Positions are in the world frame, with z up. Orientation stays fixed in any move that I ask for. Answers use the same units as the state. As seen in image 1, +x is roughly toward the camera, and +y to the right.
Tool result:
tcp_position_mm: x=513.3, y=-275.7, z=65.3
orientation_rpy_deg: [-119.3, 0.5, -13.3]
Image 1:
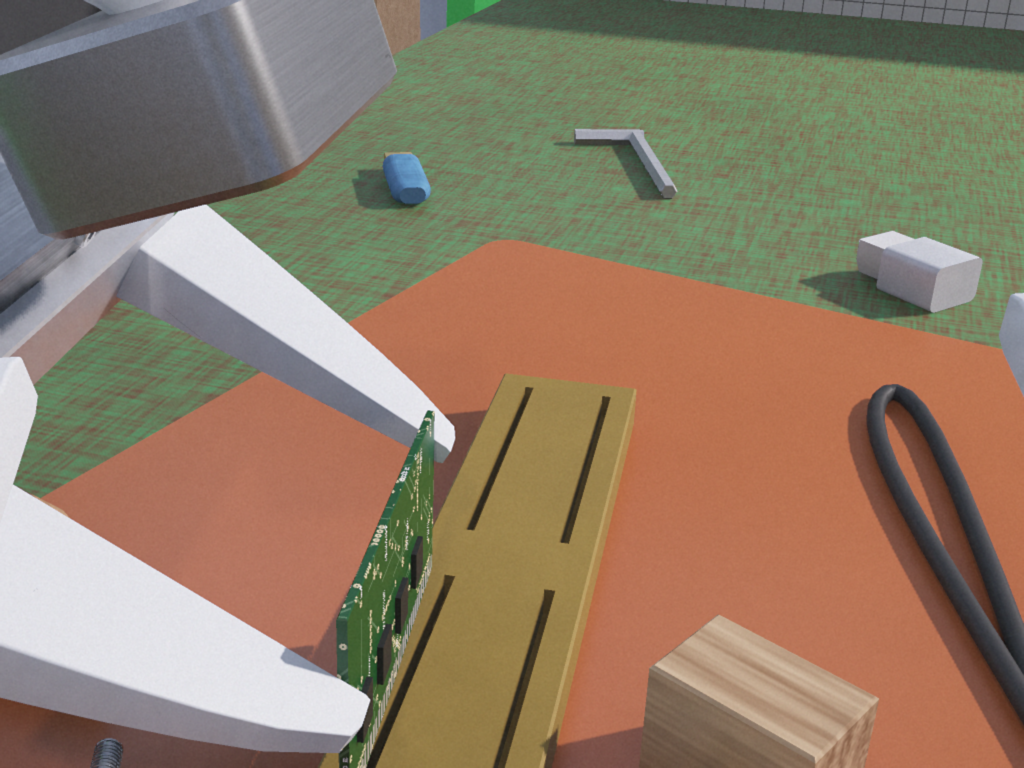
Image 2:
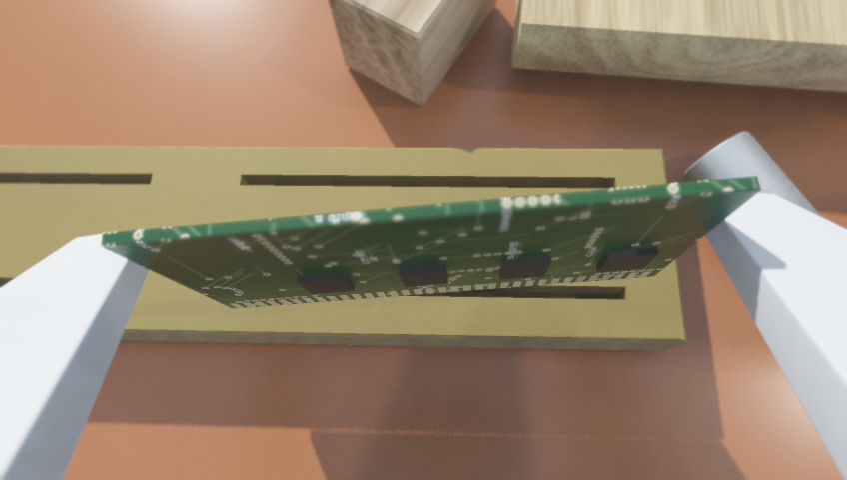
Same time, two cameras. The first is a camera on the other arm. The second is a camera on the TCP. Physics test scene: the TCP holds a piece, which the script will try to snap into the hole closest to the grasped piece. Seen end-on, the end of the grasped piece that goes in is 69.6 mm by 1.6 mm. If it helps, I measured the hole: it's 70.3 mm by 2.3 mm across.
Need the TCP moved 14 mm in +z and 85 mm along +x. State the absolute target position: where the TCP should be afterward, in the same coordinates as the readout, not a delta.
x=598.3, y=-275.7, z=79.3
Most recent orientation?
[-119.3, 0.5, -13.3]
